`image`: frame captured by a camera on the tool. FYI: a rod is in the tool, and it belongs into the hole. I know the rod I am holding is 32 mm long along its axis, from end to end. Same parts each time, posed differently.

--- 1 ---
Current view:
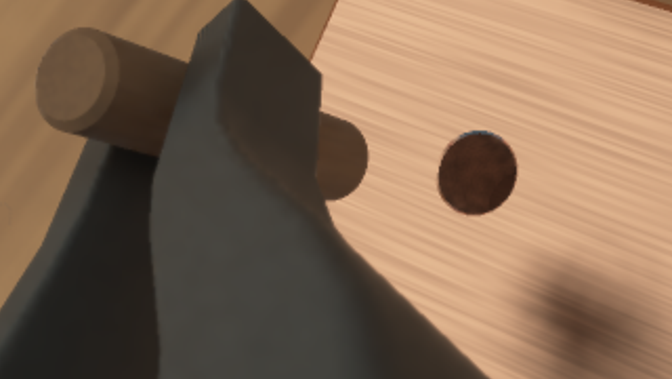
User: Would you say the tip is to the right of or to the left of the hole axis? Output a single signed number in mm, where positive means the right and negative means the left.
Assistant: -1.7
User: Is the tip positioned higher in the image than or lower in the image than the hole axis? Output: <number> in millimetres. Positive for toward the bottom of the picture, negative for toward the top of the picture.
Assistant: 5.8

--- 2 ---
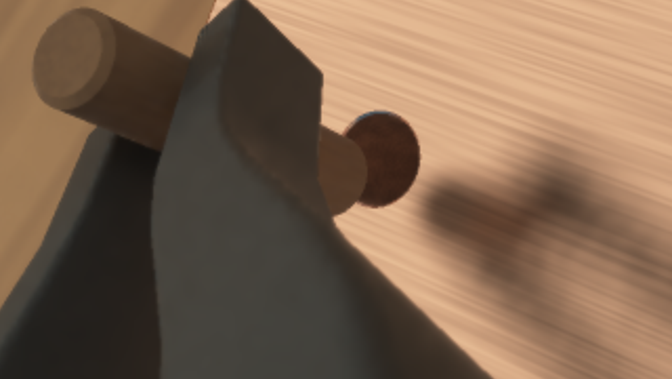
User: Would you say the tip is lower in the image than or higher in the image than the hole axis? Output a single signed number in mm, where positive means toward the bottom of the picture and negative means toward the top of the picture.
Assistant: 2.4
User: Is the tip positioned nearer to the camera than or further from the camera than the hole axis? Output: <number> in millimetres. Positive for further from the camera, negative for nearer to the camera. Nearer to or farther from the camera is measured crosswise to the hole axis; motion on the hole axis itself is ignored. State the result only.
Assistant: -2.4

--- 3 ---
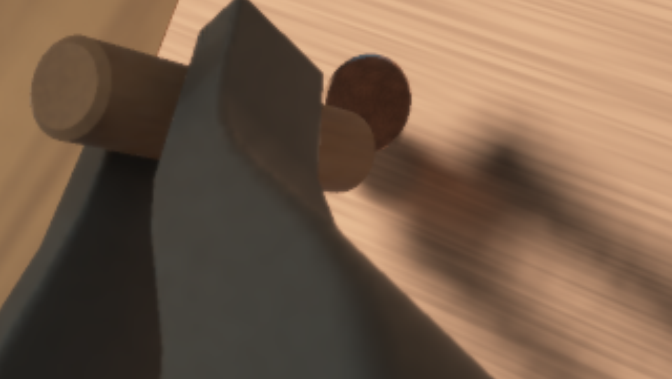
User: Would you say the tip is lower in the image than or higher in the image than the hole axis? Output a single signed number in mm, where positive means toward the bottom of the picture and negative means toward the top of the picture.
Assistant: 4.1
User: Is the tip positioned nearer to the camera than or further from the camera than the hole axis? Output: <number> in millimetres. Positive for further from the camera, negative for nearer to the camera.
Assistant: -1.6

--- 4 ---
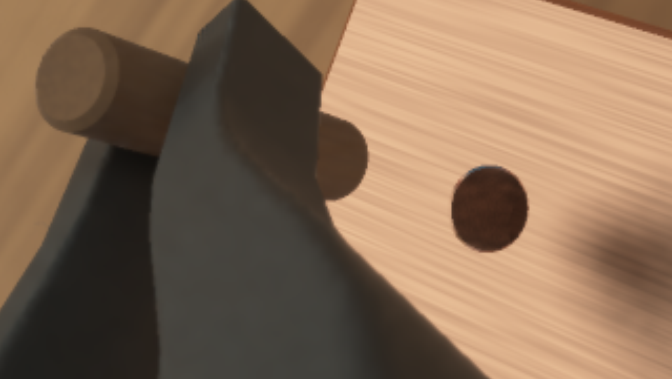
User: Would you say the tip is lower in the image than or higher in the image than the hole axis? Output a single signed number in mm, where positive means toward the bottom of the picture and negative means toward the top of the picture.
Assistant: 0.0
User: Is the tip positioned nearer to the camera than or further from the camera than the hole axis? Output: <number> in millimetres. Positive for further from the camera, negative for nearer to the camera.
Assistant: 0.0

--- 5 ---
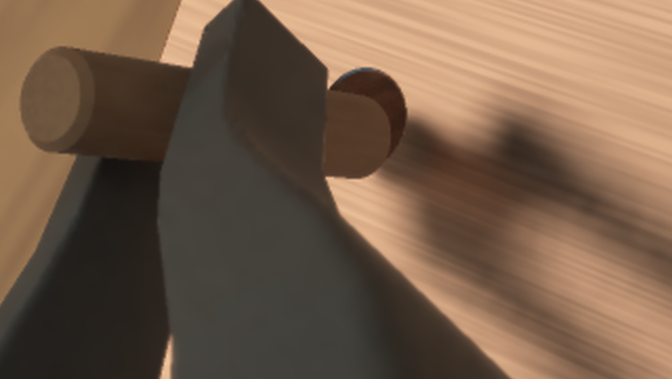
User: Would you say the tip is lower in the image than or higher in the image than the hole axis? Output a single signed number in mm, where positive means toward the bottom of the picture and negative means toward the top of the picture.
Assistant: 1.5
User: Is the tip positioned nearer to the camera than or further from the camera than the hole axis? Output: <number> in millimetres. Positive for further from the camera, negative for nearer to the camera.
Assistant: -2.2

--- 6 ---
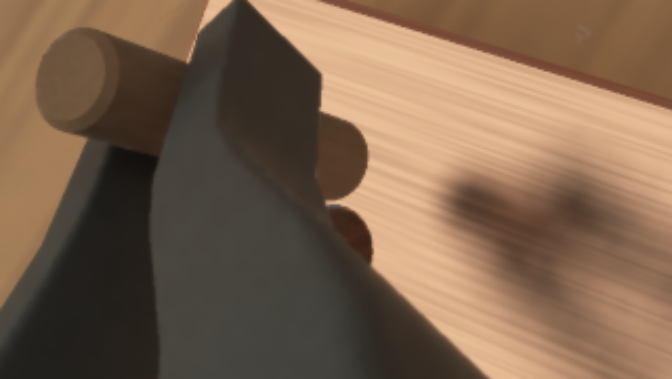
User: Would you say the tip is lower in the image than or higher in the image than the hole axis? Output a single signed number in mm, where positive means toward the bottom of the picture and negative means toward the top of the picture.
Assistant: -7.1
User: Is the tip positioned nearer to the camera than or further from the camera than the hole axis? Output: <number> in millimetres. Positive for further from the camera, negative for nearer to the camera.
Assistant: -5.5

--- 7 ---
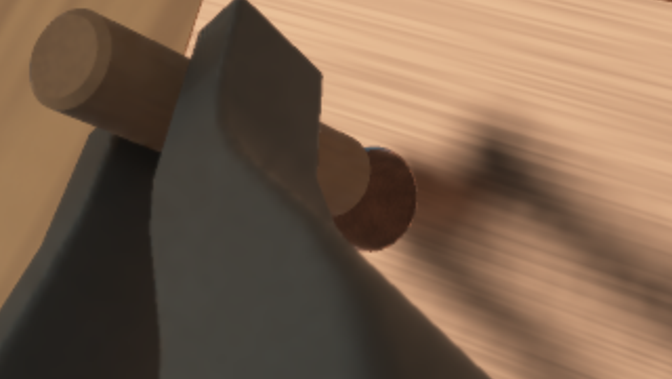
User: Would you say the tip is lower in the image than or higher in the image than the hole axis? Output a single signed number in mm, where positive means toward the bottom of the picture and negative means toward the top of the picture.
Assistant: -0.9
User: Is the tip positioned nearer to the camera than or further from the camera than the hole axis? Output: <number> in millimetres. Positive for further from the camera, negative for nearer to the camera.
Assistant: 1.5

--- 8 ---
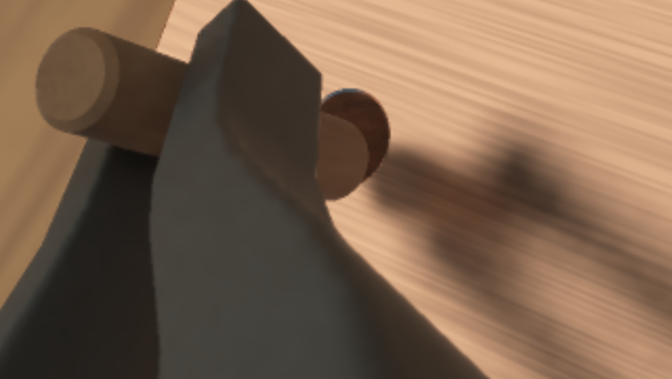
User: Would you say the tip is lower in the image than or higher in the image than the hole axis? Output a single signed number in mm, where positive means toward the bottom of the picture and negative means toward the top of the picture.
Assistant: 2.0
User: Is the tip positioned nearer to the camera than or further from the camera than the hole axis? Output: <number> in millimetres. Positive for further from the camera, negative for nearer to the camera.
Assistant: -2.7
